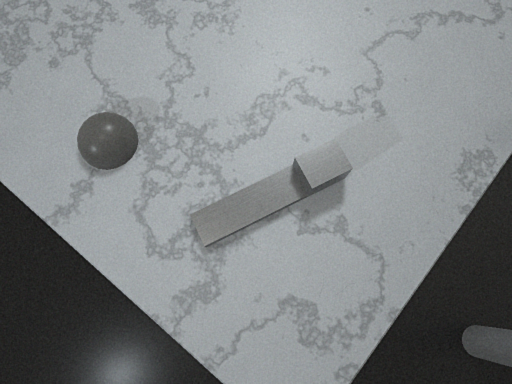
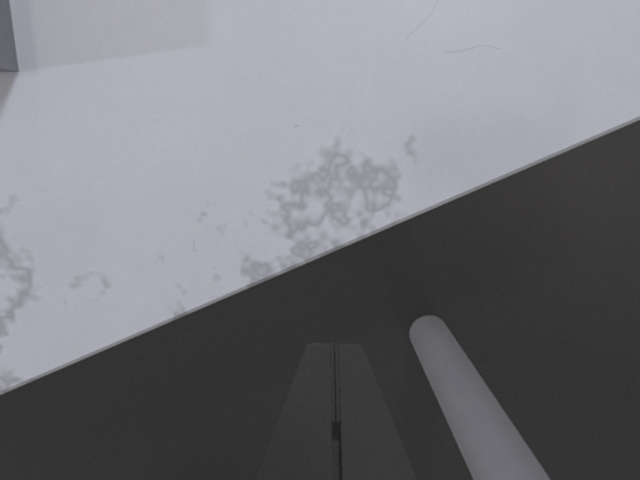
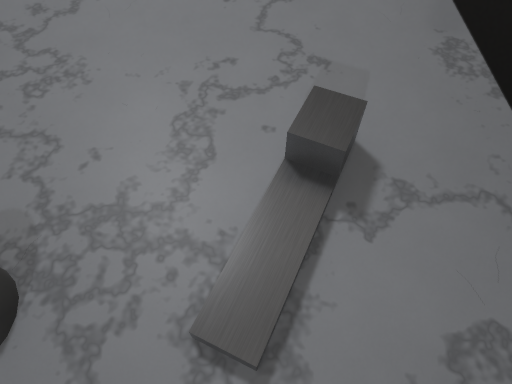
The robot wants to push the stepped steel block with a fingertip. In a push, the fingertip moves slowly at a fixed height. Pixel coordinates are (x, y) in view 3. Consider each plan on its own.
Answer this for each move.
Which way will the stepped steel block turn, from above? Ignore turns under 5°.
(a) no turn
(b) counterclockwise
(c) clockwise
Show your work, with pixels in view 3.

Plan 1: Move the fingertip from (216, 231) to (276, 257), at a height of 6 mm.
Center of mass: (302, 184)
Looking along the push, its line passes 49 mm right of the center of mass.
Pushing on the right turns it counterclockwise.
Answer: b

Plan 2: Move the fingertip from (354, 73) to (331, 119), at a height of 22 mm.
Center of mass: (302, 184)
The line of the push goes through the center of mass.
That leaves almost no lever to turn it.
Answer: a

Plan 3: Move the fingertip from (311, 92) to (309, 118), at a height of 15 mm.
Center of mass: (302, 184)
The line of the push goes through the center of mass.
That leaves almost no lever to turn it.
Answer: a

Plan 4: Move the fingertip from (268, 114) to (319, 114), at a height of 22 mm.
Center of mass: (302, 184)
Looking along the push, its line passes 52 mm left of the center of mass.
Pushing on the left turns it clockwise.
Answer: c

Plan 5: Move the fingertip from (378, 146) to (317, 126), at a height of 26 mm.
Center of mass: (302, 184)
Looking along the push, its line passes 38 mm right of the center of mass.
Pushing on the right turns it counterclockwise.
Answer: b

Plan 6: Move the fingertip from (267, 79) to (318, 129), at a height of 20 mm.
Center of mass: (302, 184)
Looking along the push, its line passes 33 mm left of the center of mass.
Pushing on the left turns it clockwise.
Answer: c

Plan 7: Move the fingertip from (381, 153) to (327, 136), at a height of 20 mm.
Center of mass: (302, 184)
Looking along the push, its line passes 39 mm right of the center of mass.
Pushing on the right turns it counterclockwise.
Answer: b

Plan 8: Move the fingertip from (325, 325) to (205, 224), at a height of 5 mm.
Center of mass: (302, 184)
Looking along the push, its line passes 58 mm left of the center of mass.
Pushing on the left turns it clockwise.
Answer: c
